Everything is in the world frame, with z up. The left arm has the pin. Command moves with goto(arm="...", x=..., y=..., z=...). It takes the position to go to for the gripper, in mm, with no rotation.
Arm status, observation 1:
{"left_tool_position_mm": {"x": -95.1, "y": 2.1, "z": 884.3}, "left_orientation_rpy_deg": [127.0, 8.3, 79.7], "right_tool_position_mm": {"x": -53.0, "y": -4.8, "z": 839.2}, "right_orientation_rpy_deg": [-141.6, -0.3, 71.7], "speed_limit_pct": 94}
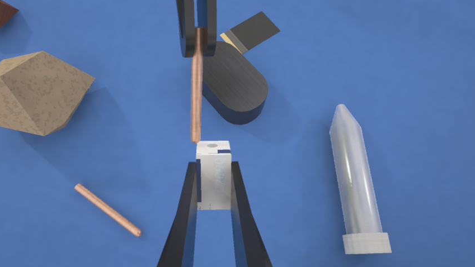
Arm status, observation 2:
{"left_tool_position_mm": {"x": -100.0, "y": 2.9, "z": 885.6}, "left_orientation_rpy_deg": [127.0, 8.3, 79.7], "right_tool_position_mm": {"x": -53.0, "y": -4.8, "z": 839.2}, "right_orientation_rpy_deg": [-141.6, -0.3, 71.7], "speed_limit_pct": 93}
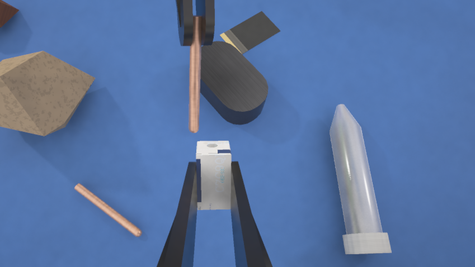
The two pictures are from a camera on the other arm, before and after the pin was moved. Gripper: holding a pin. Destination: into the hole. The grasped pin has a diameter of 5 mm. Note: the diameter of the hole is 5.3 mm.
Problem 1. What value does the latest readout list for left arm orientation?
[127.0, 8.3, 79.7]
